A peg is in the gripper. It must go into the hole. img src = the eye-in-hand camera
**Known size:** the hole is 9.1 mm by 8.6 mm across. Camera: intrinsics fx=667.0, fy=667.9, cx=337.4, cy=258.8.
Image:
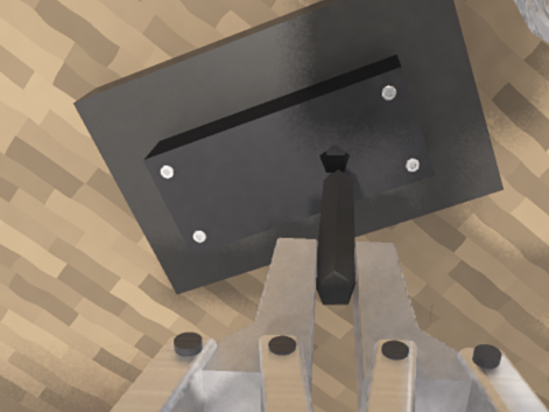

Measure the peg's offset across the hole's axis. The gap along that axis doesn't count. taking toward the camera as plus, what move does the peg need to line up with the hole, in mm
+3 mm

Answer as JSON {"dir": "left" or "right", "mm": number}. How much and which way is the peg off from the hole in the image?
{"dir": "right", "mm": 1}
